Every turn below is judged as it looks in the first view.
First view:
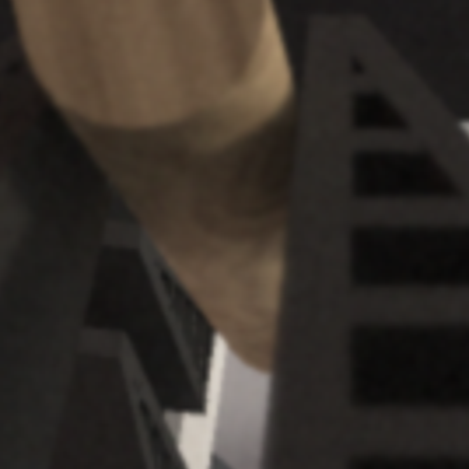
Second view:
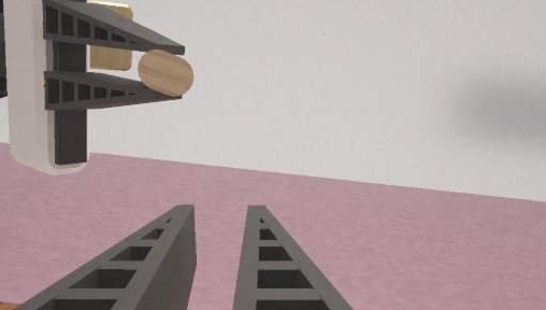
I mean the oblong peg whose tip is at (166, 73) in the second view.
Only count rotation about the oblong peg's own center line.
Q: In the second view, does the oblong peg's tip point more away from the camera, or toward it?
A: Toward
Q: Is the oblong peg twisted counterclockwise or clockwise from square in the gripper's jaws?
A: Counterclockwise
